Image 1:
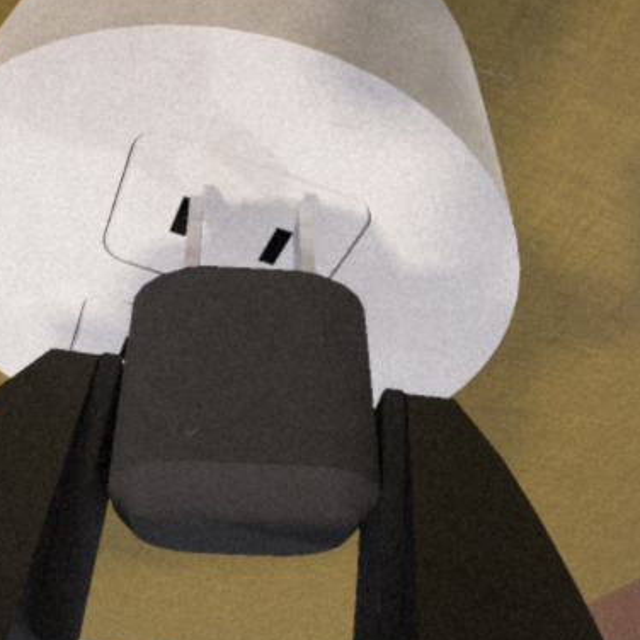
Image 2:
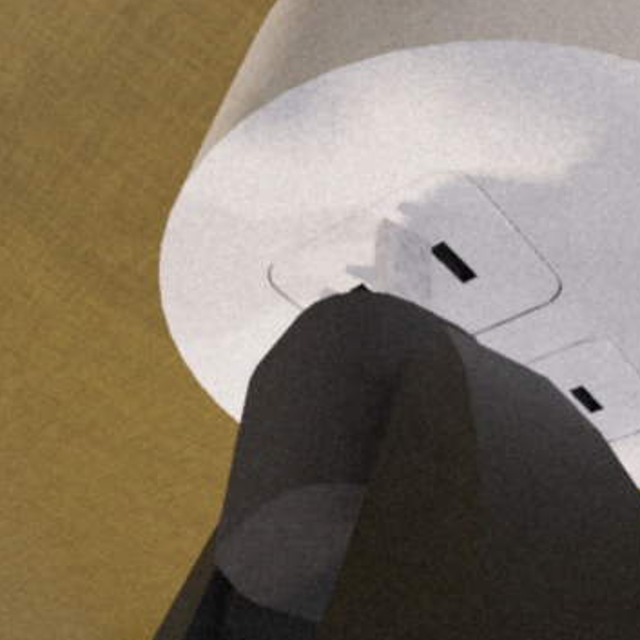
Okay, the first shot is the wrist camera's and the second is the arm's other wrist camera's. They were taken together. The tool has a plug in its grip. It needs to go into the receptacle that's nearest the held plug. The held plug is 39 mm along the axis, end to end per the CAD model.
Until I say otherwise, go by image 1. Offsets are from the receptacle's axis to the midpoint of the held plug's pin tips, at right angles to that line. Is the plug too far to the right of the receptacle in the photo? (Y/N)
Y
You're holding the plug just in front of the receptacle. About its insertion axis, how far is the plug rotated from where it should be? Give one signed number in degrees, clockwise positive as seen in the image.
-17°
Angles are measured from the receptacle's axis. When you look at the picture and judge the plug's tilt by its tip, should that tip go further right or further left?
The tip should go further right.
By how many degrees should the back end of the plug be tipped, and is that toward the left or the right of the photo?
5°, toward the left.
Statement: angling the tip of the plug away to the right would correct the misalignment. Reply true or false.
true
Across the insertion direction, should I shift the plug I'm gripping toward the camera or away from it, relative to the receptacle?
I should shift it away from the camera.
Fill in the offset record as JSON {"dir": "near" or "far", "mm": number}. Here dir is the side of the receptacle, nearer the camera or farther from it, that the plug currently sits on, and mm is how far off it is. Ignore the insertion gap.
{"dir": "near", "mm": 6.9}
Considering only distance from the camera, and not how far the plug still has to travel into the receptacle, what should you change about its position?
Move it farther from the camera
